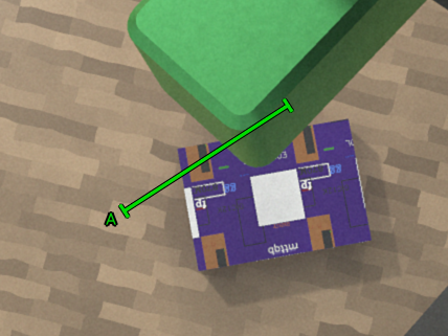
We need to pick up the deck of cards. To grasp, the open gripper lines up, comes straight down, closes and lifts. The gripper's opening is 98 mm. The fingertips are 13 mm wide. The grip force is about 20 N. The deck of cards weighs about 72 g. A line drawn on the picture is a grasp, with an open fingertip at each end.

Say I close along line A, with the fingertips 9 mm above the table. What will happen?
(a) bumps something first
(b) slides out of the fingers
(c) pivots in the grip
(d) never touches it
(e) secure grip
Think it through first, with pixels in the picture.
Open fingertips: [124, 211] and [287, 105]
Way in: clear.
The fingers overlap it by 9 mm from their tips.
They meet a corner or a slope.
That's too steep for friction to hold.
Answer: b
